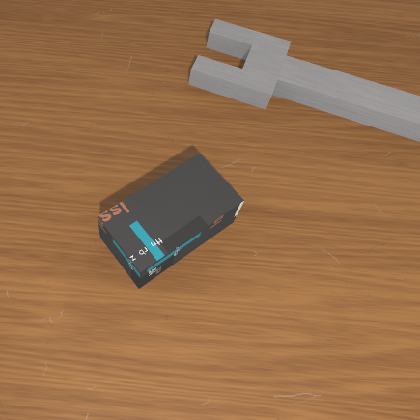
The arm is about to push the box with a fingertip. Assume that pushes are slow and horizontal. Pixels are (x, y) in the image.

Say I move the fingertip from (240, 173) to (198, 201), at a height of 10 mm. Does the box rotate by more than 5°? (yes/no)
no
